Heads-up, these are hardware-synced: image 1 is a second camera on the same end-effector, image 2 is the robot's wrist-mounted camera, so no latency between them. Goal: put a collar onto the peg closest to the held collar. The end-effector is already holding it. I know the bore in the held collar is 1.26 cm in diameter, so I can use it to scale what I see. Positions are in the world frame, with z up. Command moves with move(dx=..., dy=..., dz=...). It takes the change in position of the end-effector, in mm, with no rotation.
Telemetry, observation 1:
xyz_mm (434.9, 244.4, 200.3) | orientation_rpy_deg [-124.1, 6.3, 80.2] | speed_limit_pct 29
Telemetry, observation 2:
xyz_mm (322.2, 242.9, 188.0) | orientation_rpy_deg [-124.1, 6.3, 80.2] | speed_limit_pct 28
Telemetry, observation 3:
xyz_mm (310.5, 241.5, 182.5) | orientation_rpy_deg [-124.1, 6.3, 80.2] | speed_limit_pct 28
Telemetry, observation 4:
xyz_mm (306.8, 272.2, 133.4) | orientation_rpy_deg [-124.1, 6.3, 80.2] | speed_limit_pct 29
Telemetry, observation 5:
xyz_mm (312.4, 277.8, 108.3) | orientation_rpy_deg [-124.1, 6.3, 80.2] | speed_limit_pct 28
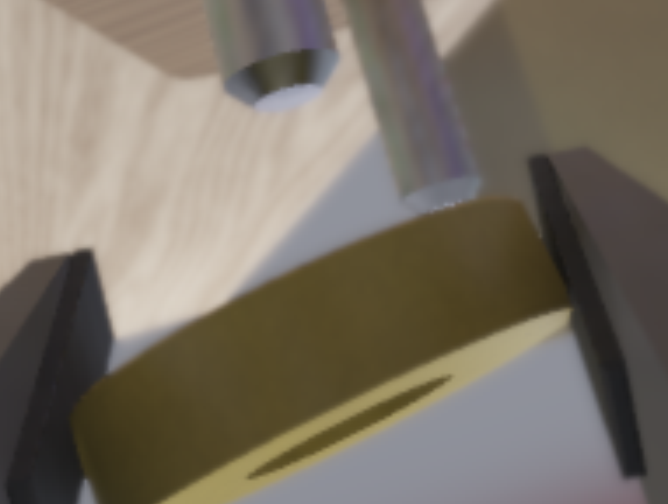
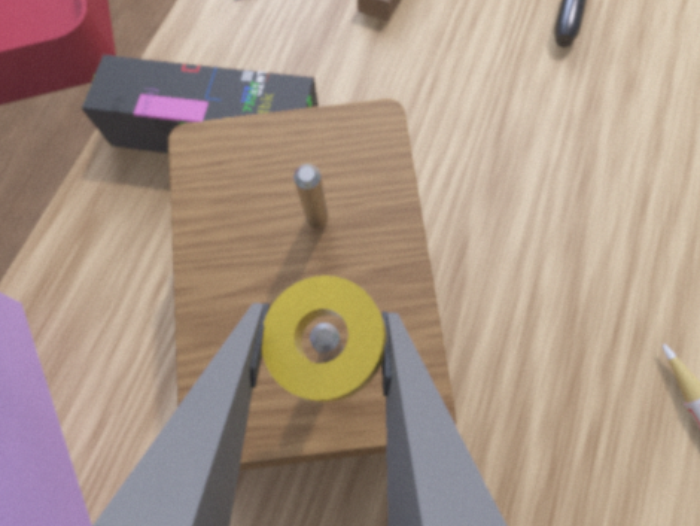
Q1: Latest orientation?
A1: [-124.1, 6.3, 80.2]
